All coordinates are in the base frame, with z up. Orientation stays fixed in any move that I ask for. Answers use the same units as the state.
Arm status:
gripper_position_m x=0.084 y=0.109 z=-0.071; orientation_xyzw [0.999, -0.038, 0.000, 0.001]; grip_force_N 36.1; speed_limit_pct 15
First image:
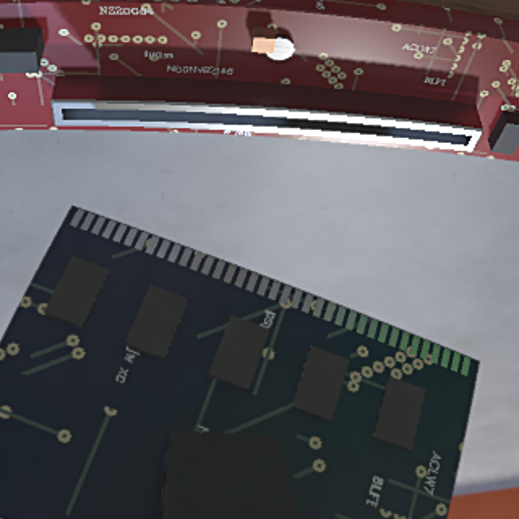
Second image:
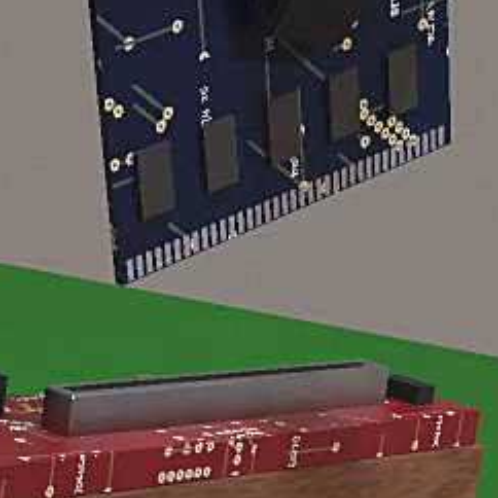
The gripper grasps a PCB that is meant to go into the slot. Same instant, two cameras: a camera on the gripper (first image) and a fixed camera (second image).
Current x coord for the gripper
0.084 m
